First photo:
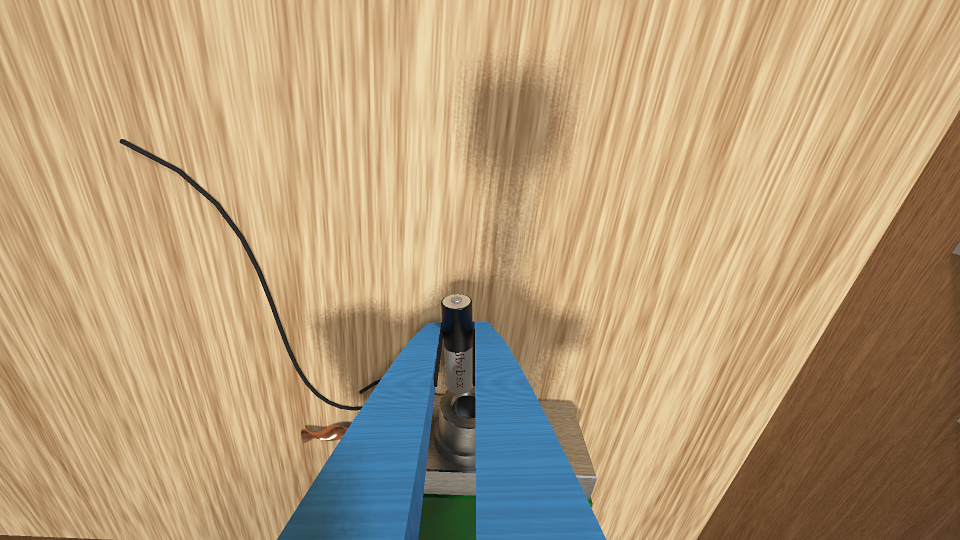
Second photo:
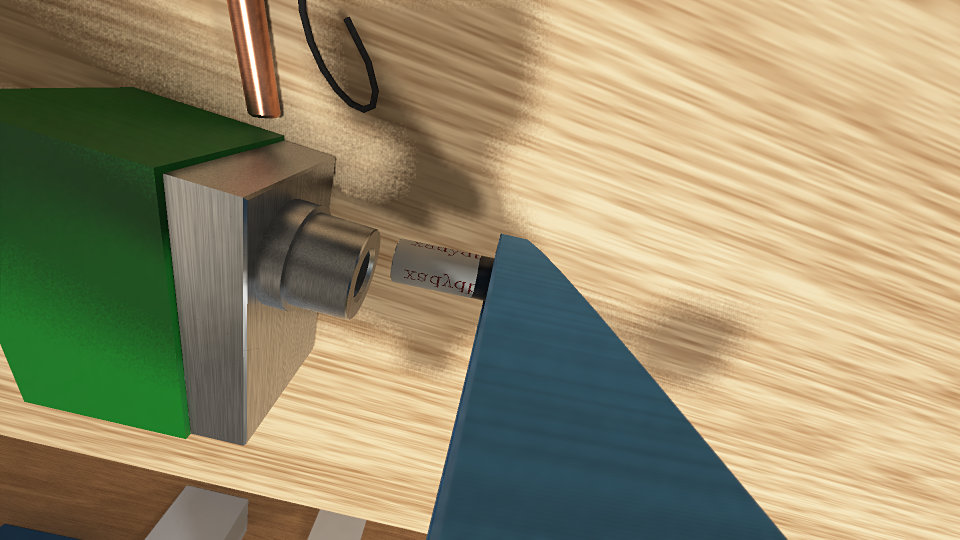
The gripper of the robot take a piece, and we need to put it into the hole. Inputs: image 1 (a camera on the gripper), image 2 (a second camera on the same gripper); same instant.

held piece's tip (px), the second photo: [396, 259]
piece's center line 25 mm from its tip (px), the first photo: [458, 345]
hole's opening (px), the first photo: [468, 404]
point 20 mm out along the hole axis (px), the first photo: [471, 374]
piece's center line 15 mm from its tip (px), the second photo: [442, 269]
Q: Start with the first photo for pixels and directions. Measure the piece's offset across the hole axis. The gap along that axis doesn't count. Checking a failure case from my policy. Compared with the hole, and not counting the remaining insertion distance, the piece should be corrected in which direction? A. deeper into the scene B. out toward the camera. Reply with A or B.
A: B
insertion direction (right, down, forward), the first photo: [-0.08, 0.90, 0.42]
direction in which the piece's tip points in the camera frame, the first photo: [0.01, 0.90, 0.43]
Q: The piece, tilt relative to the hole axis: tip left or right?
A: right
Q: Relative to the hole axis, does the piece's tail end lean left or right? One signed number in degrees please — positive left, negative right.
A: +5
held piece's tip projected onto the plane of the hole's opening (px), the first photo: [459, 395]
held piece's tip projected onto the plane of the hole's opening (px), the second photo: [373, 253]
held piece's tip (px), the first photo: [460, 384]
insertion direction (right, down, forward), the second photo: [-0.95, -0.29, -0.10]
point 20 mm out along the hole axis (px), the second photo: [427, 292]
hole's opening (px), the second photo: [364, 274]
